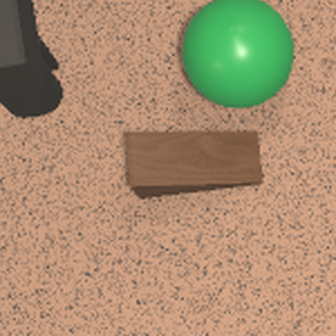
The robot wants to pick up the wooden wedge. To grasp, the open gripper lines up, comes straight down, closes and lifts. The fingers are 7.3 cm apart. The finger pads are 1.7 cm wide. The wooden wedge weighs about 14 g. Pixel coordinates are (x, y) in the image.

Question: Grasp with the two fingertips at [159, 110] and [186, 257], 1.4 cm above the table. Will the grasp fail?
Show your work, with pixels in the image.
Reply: Way in: clear.
The fingers overlap it by 0.8 cm from their tips.
Width at the pads: 2.6 cm
Once gripped, the pads press on it head-on.
Weight: about 14 g
Center of mass: [180, 162], 0.5 cm horizontally from the middle of where it's gripped
The pads can hold that.
Answer: No
